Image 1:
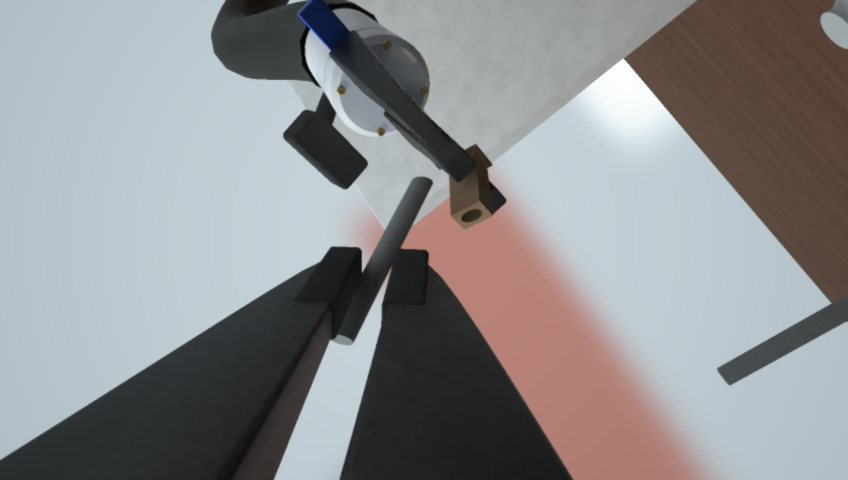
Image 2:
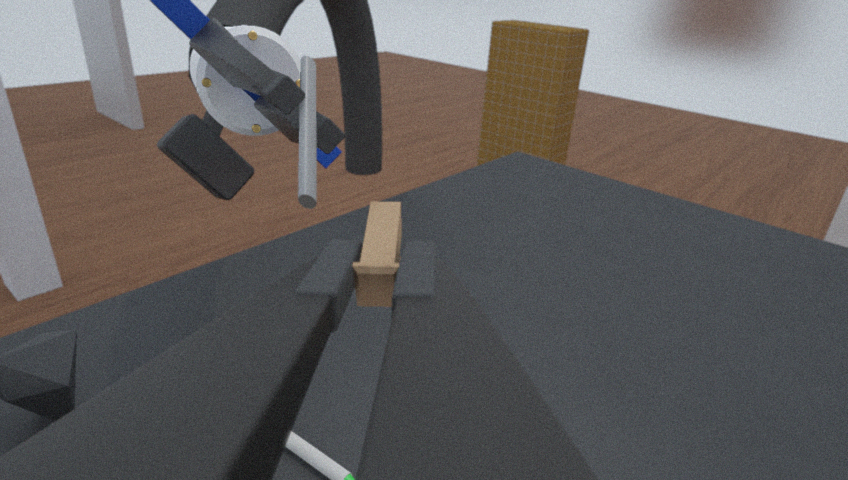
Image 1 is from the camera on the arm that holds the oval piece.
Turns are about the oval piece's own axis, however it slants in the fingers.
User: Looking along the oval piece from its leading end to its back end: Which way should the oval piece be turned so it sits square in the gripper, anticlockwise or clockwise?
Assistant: Anticlockwise
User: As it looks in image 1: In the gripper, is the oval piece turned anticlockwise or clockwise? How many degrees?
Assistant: 27° anticlockwise
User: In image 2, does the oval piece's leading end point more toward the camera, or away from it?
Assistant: Toward
